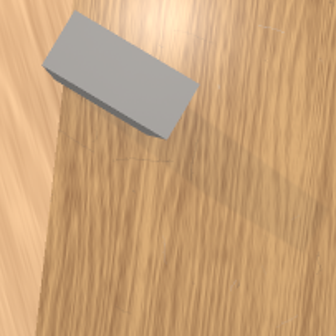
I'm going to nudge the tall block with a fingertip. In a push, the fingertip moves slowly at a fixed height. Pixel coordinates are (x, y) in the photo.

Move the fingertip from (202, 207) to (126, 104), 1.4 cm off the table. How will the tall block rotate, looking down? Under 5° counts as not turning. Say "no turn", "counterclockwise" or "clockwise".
no turn
